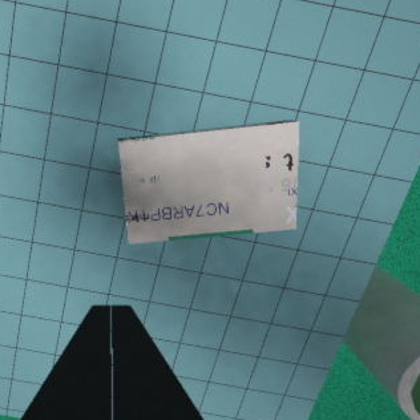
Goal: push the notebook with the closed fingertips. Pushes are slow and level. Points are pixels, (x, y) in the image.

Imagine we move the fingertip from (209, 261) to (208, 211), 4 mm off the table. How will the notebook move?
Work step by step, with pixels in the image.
In the image, it goes mostly up.
The center of mass is at (207, 184).
The push's line passes through the center of mass.
Pushing up, through the center of mass, slides it with almost no turn.
Answer: It slides along with almost no turn.
